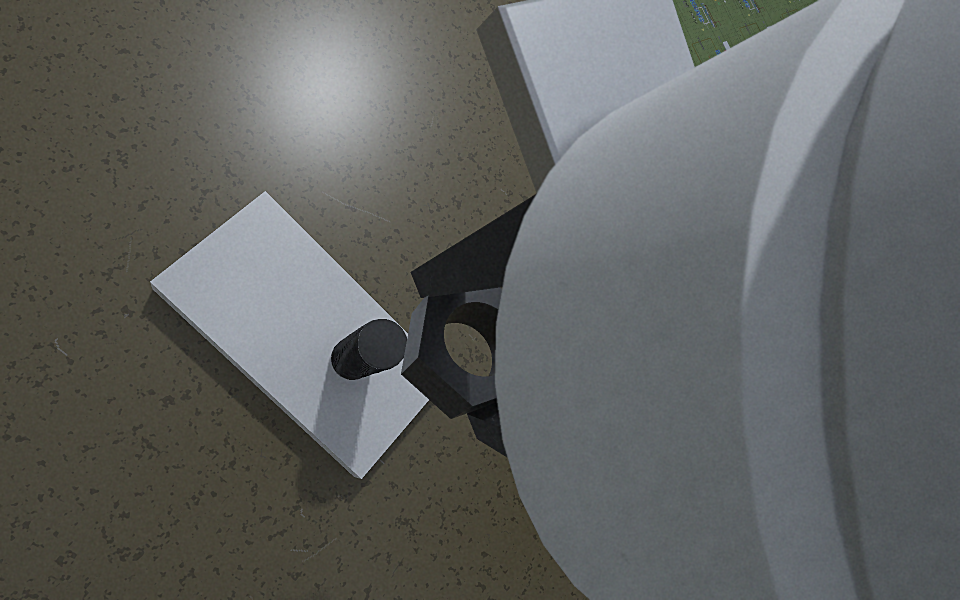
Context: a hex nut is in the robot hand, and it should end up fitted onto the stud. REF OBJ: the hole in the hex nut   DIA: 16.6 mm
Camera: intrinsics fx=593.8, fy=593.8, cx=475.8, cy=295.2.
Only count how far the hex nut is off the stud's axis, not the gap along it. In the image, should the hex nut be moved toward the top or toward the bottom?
Top
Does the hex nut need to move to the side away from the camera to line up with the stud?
No
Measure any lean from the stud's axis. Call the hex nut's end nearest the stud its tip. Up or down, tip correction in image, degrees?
Up 10°
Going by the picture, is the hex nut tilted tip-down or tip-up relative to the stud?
tip-down
